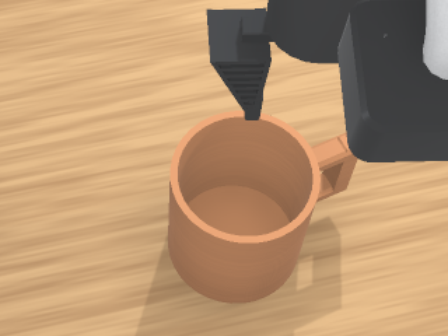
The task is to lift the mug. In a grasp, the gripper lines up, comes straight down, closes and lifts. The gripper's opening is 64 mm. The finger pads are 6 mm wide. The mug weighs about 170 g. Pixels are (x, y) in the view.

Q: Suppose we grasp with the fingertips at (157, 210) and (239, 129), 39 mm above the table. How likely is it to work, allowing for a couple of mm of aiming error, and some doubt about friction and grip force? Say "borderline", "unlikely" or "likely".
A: borderline
